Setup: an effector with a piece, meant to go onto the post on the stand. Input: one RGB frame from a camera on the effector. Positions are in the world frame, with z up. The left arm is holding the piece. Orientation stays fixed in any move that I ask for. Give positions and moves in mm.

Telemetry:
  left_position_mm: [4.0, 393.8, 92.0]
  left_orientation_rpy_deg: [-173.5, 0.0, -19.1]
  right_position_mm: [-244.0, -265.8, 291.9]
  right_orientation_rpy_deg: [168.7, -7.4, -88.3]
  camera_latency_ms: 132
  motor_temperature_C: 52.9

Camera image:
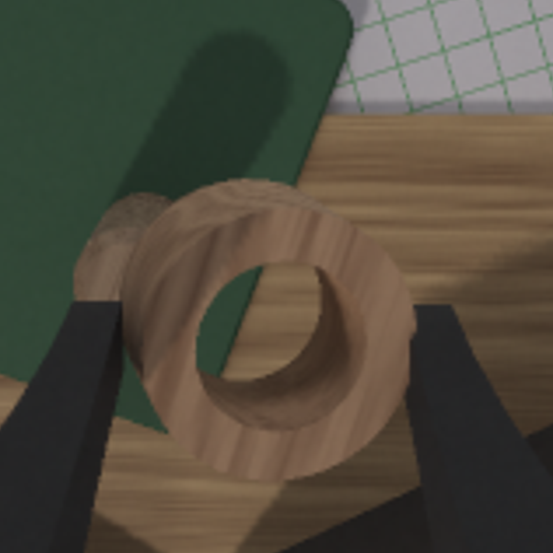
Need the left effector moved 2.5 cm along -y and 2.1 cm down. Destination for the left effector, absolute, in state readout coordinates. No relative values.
[4.0, 368.8, 71.0]
